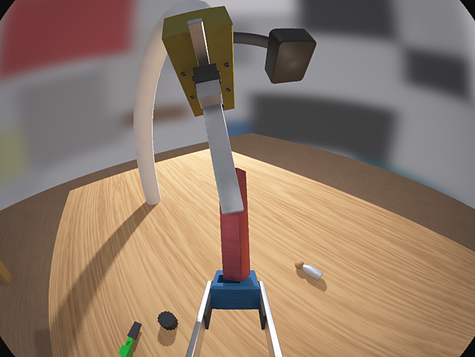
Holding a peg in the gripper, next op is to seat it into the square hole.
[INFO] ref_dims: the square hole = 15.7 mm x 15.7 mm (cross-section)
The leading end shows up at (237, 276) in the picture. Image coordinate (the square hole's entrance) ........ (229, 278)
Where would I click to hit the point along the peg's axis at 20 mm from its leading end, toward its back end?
(235, 250)
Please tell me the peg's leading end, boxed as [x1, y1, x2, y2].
[222, 272, 250, 282]
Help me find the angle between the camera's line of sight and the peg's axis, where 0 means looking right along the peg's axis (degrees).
68
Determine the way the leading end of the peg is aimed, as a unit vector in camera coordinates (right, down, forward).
[0.04, 0.98, -0.17]
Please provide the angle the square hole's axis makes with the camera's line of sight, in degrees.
67
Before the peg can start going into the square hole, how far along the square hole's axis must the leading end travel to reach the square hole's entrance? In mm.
2 mm
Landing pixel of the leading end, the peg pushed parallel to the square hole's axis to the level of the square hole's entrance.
(237, 278)
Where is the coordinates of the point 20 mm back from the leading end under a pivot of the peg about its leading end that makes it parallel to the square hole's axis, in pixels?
(237, 250)
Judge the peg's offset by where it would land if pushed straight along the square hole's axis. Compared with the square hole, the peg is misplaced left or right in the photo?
Right
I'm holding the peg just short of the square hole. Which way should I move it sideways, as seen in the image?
Left.
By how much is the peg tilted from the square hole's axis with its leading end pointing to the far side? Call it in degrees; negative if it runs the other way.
0
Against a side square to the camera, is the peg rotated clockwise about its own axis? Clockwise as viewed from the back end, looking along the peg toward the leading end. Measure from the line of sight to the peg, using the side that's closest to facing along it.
Yes
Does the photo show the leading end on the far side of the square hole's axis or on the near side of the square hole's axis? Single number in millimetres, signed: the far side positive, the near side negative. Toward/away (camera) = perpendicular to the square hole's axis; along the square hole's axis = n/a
0
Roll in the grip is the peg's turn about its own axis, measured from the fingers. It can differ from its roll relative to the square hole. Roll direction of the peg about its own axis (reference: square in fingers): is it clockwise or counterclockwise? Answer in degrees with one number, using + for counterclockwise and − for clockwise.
-26
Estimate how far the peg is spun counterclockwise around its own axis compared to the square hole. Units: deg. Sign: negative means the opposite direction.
-26
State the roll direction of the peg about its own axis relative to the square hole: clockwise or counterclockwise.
Clockwise
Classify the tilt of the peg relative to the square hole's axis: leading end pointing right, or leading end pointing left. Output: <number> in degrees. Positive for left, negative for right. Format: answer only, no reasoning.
-2
